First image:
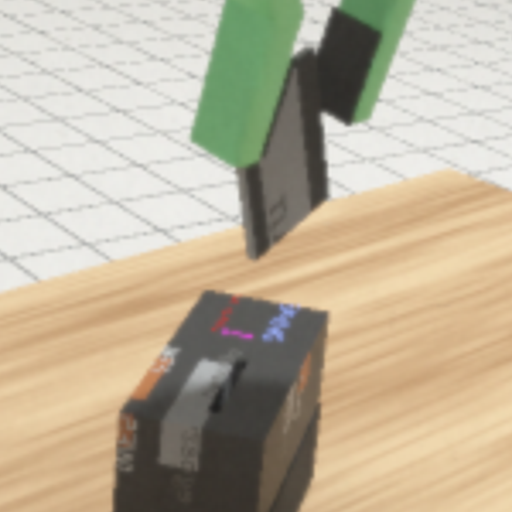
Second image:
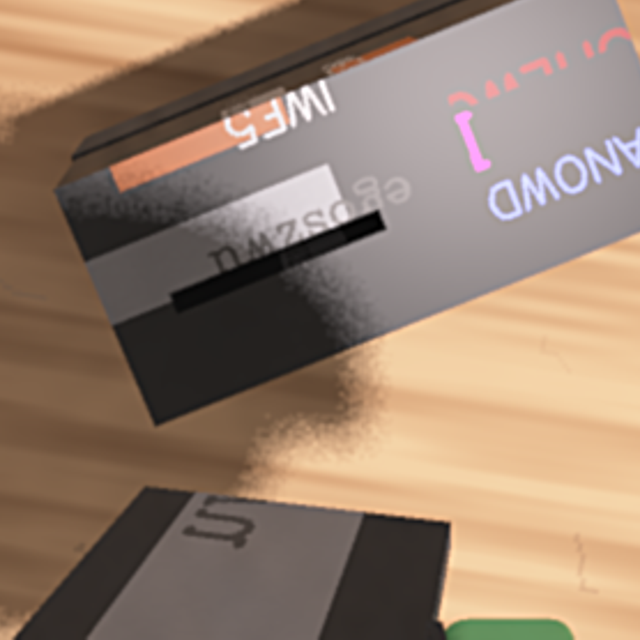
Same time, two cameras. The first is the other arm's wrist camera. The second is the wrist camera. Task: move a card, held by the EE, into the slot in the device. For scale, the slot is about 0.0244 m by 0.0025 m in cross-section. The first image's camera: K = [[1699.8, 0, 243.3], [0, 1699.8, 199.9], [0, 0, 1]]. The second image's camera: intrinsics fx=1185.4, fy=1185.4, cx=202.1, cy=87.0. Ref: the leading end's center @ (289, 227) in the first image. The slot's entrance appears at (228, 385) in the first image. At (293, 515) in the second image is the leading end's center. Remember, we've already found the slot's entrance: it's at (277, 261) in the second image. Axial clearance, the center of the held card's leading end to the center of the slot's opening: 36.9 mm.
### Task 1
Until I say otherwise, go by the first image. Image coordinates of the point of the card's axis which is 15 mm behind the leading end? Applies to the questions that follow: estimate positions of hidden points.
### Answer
(281, 158)
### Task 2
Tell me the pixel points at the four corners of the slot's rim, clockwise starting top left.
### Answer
(236, 359), (248, 361), (218, 413), (206, 411)
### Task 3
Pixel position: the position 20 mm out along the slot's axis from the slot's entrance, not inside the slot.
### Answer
(236, 291)
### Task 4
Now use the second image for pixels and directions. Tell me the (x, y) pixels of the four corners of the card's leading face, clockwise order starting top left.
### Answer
(145, 484), (451, 520), (451, 548), (145, 510)
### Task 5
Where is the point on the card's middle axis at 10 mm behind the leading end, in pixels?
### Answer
(264, 572)
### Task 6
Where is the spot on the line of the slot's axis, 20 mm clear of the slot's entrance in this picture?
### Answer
(291, 313)
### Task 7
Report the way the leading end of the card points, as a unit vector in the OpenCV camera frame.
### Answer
[0.27, -0.05, 0.96]
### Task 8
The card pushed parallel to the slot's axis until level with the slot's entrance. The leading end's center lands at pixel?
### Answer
(267, 362)
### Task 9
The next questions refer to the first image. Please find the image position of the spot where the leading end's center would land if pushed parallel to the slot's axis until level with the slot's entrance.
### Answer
(271, 406)
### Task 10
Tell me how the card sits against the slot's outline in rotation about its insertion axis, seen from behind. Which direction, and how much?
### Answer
Clockwise, 22.4 degrees
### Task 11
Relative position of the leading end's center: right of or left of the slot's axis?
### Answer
Right
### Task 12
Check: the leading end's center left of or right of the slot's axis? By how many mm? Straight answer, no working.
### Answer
8.7 mm right
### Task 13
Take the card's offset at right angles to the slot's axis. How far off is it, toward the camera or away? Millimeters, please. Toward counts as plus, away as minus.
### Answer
+7.0 mm
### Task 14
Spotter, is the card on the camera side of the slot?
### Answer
Yes
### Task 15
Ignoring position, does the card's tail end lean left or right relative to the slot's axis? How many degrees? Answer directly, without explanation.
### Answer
10.6° left
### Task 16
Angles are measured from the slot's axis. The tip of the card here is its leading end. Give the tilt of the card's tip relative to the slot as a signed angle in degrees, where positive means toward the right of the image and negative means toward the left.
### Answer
+10.6°
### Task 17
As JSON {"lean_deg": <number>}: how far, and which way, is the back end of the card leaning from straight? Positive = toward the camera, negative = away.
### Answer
{"lean_deg": 12.2}
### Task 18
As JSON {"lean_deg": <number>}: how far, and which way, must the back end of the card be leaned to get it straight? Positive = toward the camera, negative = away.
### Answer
{"lean_deg": -12.2}
